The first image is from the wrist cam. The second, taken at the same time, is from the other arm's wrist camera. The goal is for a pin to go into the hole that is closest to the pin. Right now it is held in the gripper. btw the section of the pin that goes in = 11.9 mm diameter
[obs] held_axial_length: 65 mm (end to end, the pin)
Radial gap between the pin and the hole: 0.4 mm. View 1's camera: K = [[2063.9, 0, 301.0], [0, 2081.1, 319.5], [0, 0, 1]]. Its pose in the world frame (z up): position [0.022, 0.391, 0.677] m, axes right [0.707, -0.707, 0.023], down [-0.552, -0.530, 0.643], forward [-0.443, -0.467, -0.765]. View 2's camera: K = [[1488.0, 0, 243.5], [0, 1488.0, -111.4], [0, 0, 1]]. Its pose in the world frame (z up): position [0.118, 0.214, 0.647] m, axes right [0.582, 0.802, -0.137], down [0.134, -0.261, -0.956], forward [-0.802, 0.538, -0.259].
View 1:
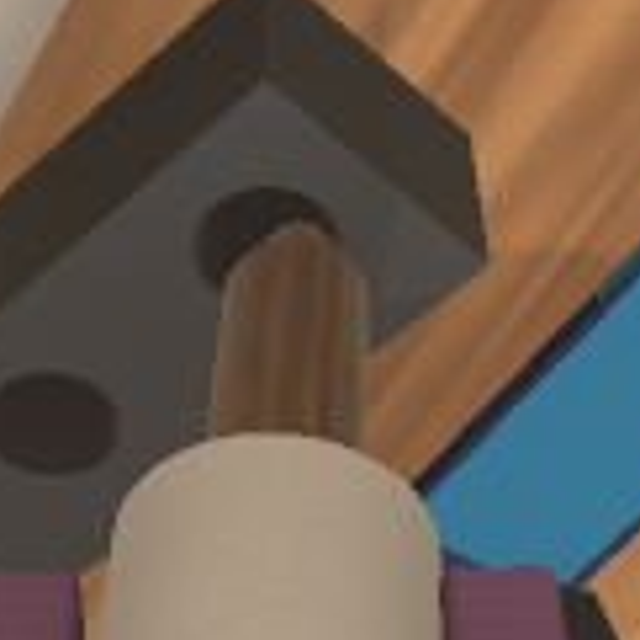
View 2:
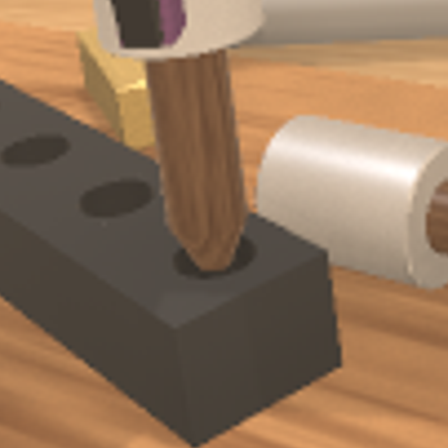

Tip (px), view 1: (300, 244)
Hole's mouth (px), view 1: (267, 247)
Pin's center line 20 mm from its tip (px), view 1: (288, 405)
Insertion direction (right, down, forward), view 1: [-0.02, -0.64, 0.77]
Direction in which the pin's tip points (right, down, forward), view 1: [0.05, -0.64, 0.76]
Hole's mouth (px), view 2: (214, 255)
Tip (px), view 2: (214, 263)
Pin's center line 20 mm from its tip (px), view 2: (196, 134)
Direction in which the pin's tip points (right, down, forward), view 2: [0.13, 0.97, 0.19]
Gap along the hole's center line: 0.3 mm
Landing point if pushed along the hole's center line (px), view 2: (214, 265)
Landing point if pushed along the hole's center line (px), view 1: (300, 242)
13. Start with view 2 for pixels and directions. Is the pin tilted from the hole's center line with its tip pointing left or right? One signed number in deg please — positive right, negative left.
-1
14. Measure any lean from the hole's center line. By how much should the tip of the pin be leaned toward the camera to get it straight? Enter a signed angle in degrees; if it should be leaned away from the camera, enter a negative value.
-4°
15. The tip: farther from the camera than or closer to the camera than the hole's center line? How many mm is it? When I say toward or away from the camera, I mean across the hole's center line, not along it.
2.8 mm closer
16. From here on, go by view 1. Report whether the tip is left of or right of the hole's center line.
Right
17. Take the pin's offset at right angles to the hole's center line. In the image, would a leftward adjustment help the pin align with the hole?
Yes
